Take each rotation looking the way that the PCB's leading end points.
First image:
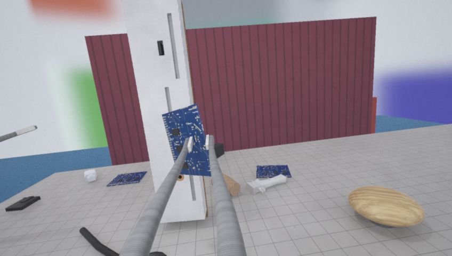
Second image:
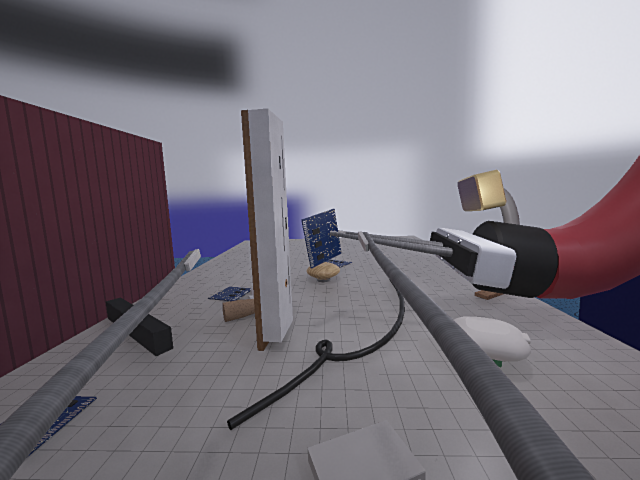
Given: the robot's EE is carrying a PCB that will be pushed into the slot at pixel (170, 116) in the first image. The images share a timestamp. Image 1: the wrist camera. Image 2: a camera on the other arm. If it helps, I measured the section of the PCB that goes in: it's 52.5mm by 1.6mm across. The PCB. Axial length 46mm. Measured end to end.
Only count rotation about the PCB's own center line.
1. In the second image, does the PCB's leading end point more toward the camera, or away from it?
toward
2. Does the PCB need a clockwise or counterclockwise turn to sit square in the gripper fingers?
clockwise
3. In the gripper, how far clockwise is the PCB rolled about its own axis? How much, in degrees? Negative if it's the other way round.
-10
